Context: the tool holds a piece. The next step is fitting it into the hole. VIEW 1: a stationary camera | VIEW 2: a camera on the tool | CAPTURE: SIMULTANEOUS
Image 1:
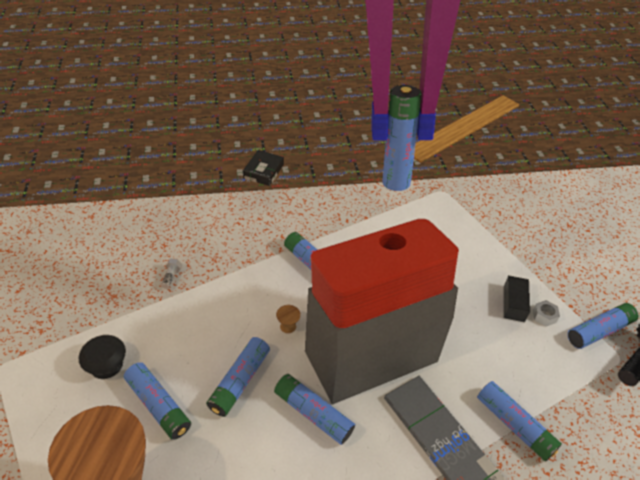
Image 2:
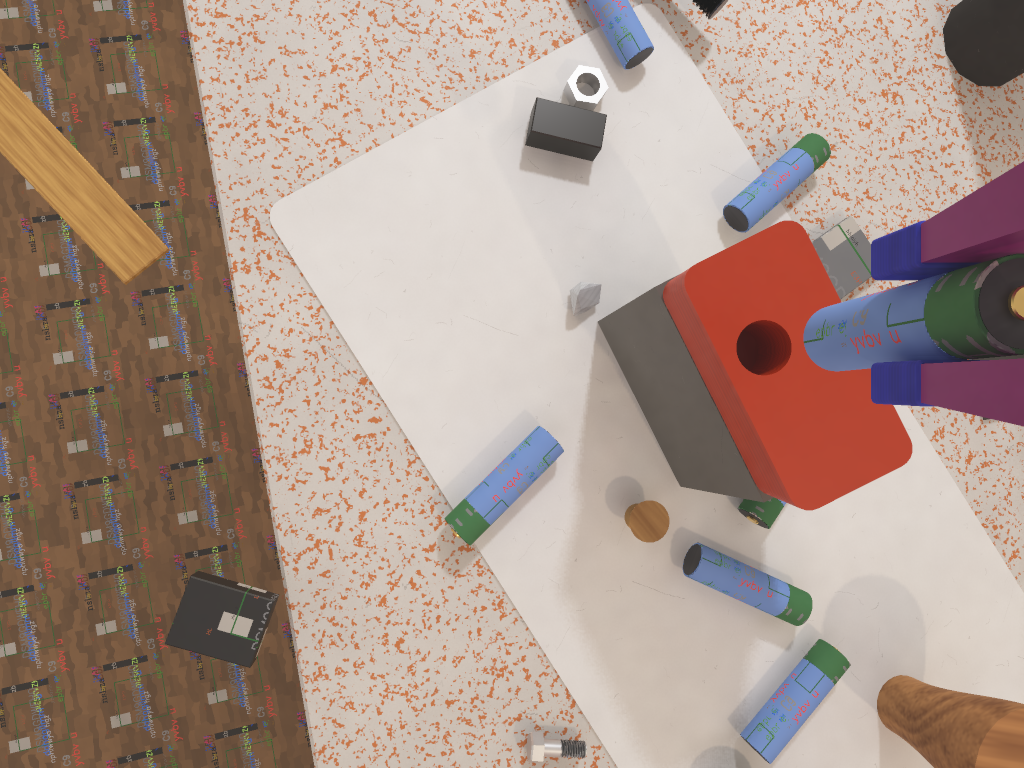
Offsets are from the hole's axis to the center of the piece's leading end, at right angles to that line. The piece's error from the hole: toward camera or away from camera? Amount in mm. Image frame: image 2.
Away from camera, 1.1 mm.
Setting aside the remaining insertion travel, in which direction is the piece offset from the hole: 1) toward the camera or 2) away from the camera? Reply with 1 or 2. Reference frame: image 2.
2
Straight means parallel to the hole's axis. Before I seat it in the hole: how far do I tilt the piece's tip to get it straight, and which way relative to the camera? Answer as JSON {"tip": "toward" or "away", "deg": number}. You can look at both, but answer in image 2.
{"tip": "away", "deg": 2}
